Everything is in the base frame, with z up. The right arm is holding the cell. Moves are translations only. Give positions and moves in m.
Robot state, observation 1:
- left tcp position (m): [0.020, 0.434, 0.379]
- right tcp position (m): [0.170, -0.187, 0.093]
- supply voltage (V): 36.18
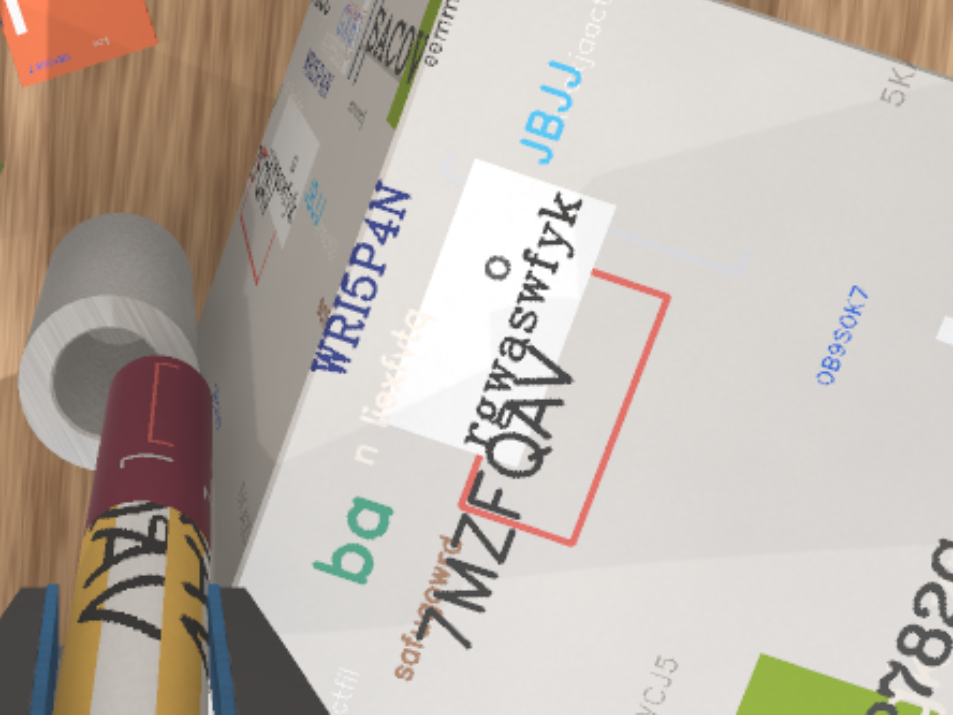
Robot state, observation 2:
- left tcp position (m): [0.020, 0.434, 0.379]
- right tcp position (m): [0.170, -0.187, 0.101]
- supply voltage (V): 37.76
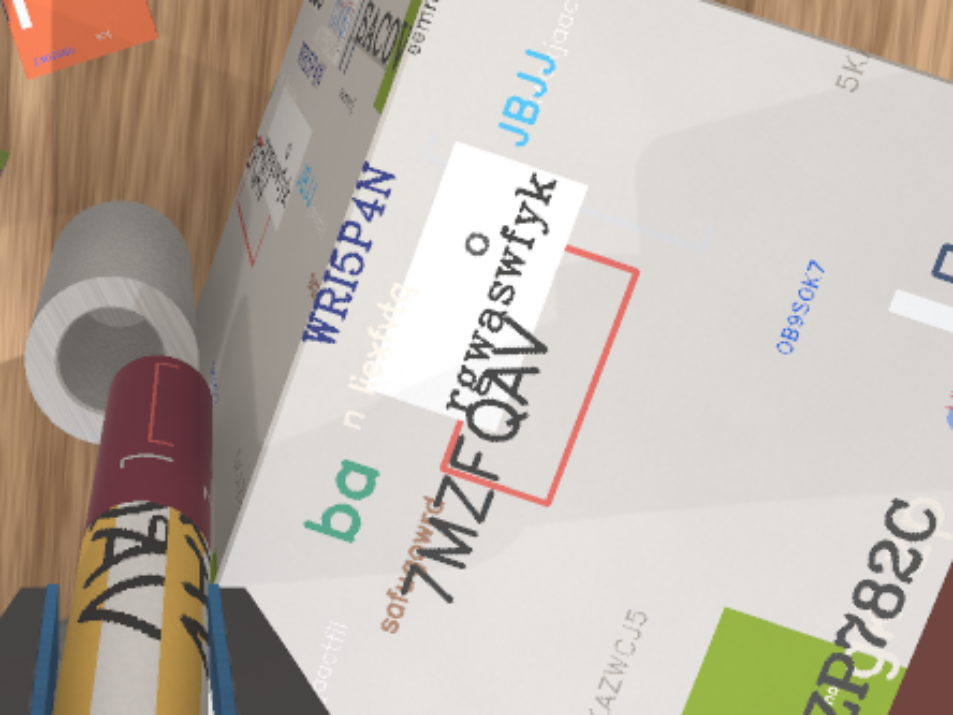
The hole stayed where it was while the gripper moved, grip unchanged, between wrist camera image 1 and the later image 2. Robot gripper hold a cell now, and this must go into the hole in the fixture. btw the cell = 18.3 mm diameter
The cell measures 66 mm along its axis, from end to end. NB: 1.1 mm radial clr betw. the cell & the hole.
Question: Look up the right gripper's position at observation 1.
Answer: [0.170, -0.187, 0.093]
